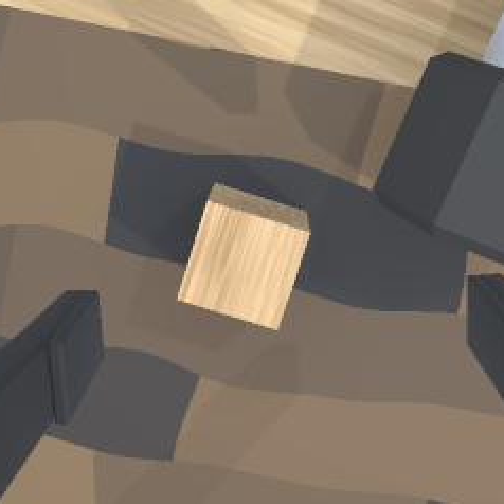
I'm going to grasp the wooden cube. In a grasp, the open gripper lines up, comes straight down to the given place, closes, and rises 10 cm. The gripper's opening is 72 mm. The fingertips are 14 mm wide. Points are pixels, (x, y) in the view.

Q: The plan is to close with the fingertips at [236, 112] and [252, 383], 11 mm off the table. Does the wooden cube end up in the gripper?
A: Yes.
